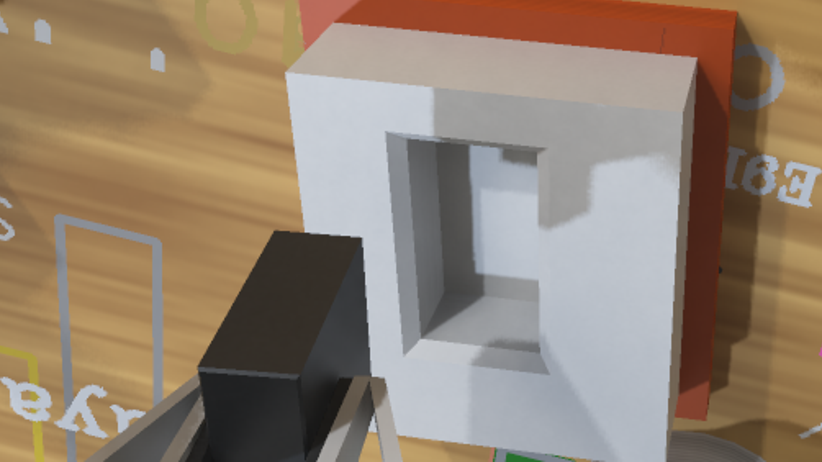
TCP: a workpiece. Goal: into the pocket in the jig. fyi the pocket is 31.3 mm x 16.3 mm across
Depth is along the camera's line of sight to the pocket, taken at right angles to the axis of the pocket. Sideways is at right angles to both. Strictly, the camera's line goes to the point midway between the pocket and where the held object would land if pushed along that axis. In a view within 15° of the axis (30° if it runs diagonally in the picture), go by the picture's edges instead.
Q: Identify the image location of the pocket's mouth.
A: (471, 259)
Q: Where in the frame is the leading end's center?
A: (327, 321)
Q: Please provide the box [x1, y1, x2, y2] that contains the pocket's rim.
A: [401, 146, 536, 362]
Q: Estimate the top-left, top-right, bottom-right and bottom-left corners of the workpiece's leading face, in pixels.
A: (275, 228), (363, 235), (374, 405), (293, 399)
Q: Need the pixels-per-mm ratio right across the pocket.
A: 7.9
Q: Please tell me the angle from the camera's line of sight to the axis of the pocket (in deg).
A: 40.1°
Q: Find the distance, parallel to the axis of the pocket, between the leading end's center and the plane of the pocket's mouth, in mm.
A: 21 mm
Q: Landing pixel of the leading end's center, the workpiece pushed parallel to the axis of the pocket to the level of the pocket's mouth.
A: (394, 212)
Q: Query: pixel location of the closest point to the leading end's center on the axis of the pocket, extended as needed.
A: (416, 372)
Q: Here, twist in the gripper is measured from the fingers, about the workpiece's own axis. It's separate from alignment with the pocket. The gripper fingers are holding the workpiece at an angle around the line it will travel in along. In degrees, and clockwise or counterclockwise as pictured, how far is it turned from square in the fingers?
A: 2.8 degrees, clockwise
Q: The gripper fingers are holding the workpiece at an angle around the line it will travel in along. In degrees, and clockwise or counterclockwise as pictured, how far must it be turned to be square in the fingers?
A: 2.8 degrees, counterclockwise
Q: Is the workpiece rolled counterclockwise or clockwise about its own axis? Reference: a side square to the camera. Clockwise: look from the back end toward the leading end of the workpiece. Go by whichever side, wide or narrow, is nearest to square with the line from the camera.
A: Counterclockwise
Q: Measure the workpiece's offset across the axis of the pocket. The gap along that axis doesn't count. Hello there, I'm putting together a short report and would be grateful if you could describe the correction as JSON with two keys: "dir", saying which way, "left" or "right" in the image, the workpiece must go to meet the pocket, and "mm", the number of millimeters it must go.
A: {"dir": "right", "mm": 11}
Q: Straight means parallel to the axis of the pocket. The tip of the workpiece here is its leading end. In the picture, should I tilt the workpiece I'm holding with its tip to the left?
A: No
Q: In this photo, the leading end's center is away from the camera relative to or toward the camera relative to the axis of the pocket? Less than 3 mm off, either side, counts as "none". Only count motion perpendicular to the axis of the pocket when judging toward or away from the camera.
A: none
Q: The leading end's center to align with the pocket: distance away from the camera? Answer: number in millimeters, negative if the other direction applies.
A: +1
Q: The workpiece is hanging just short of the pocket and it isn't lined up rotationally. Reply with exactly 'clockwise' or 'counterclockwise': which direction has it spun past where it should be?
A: clockwise
